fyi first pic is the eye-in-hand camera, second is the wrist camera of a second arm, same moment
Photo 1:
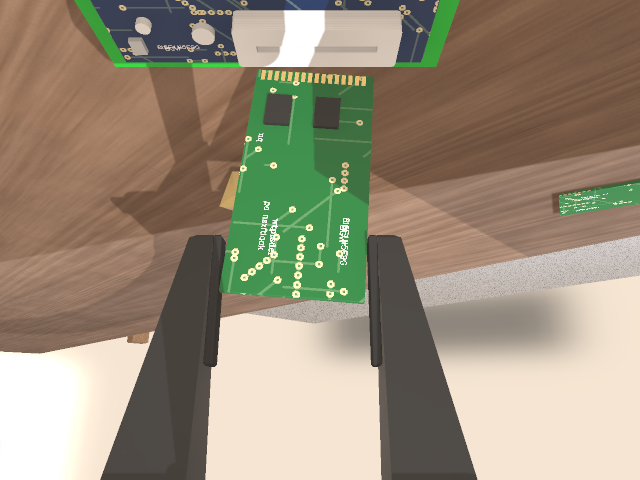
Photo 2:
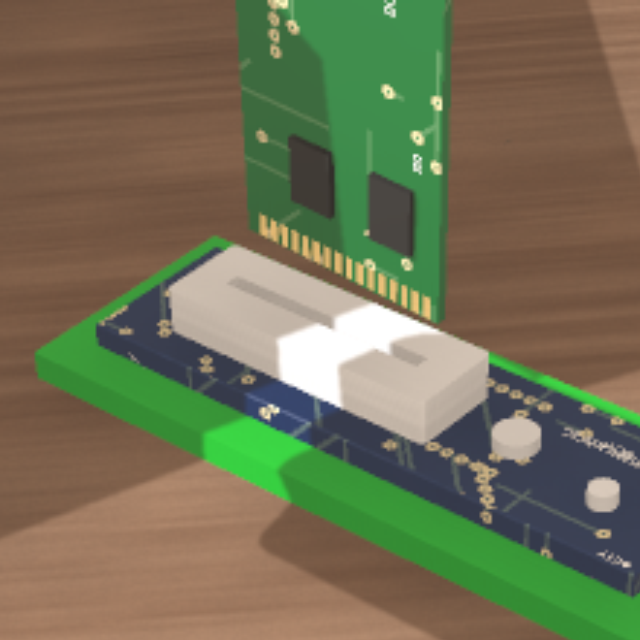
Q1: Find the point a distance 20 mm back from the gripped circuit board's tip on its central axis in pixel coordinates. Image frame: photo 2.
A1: [342, 154]
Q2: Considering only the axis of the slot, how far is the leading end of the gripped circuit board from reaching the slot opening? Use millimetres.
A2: 5.5 mm
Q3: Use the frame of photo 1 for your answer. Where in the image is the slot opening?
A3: [317, 49]
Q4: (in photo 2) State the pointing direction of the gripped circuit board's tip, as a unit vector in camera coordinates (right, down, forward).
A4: [0.08, 0.61, 0.79]
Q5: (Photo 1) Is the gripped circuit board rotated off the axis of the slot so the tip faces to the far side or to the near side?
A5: Far side
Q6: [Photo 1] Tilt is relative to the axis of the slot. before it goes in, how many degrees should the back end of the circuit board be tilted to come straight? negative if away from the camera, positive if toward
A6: -5°
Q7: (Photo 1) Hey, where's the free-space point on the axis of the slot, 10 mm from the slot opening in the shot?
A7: [316, 77]
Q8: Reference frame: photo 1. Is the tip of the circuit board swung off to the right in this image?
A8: Yes.
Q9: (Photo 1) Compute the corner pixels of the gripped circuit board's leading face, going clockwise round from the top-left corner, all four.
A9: [257, 68], [374, 76], [373, 80], [258, 72]
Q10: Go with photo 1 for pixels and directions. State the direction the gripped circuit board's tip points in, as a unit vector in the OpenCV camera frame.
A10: [0.08, -0.91, 0.40]
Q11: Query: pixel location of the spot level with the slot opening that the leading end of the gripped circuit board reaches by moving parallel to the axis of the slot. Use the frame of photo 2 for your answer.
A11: [345, 307]
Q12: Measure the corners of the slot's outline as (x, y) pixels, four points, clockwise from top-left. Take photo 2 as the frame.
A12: [226, 283], [237, 276], [427, 358], [416, 366]
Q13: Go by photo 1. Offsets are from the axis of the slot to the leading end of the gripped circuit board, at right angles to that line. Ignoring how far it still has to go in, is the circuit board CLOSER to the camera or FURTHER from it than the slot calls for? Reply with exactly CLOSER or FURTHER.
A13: FURTHER
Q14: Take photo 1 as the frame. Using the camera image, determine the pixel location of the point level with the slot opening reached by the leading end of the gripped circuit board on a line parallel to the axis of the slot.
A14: [315, 59]
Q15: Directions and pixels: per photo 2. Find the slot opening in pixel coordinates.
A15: [324, 320]
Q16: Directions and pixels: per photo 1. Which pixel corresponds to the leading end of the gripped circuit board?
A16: [315, 74]
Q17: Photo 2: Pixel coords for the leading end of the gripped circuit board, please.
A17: [344, 274]
